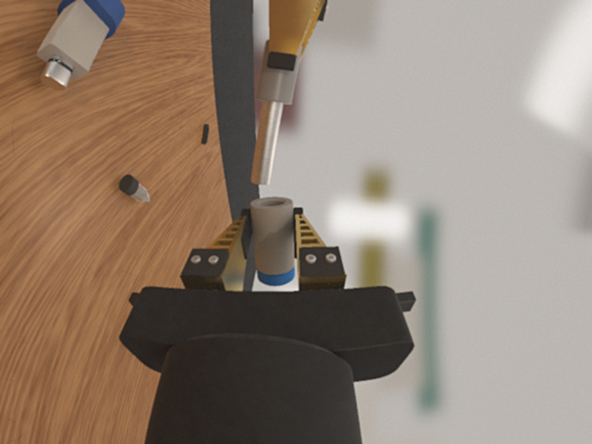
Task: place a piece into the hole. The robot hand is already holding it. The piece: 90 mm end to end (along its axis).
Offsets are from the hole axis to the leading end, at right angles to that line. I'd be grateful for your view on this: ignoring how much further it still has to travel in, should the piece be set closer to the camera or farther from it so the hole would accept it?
closer

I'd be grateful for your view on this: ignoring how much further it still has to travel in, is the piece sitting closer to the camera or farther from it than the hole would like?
farther

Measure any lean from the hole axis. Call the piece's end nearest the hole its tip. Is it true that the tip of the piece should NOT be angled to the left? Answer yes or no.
yes

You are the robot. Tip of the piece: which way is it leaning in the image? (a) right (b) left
b

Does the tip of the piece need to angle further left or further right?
Further right

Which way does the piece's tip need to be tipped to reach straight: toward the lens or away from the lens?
Toward the lens, by 5.7°.

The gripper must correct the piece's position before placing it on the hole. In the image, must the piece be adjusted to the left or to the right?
To the right

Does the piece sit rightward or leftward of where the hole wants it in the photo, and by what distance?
Leftward, 6 mm

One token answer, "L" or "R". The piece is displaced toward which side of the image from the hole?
L
